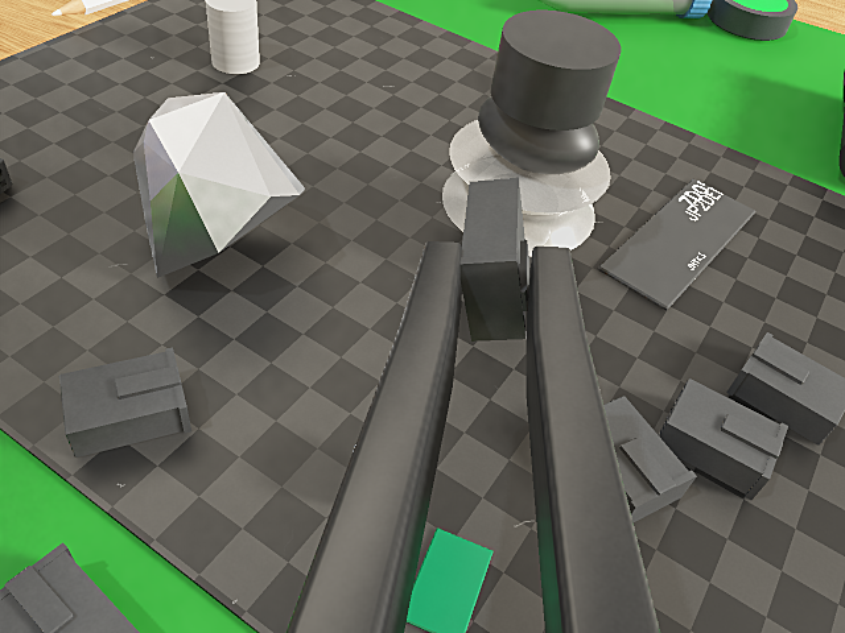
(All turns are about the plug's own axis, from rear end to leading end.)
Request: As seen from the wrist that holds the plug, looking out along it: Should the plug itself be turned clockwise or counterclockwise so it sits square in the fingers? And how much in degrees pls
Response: Clockwise, 8.2°
